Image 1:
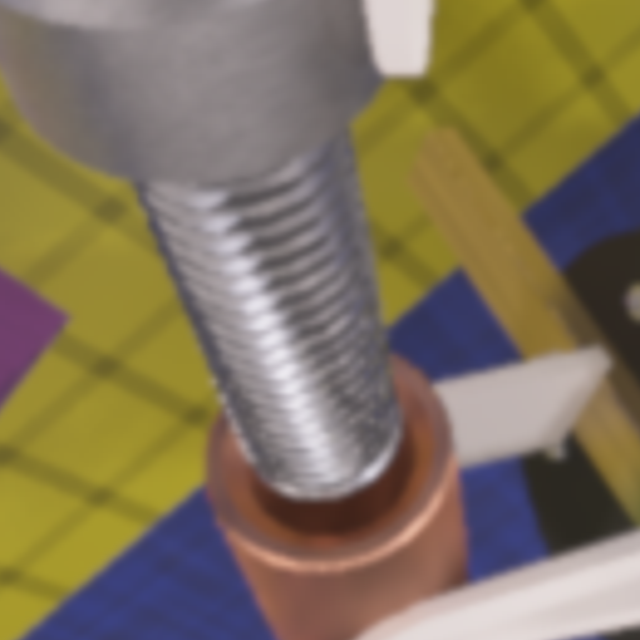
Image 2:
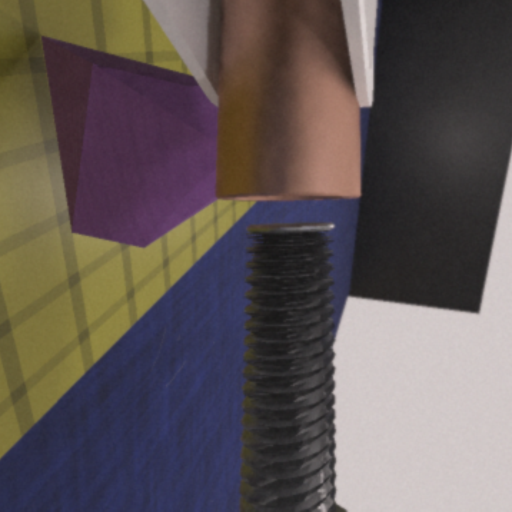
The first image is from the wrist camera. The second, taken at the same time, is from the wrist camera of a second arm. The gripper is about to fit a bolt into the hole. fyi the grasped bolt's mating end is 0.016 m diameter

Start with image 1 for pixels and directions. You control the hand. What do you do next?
It's lined up and straight, so guide it straight in.
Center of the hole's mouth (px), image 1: (328, 449)
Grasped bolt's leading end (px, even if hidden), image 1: (322, 428)
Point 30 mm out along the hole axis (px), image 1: (281, 287)
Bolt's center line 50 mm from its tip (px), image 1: (222, 85)
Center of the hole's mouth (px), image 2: (291, 198)
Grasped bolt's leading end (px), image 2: (291, 223)
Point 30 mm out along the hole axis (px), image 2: (290, 368)
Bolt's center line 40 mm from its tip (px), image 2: (289, 456)
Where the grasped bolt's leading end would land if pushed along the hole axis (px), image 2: (291, 198)
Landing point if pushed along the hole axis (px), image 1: (328, 449)
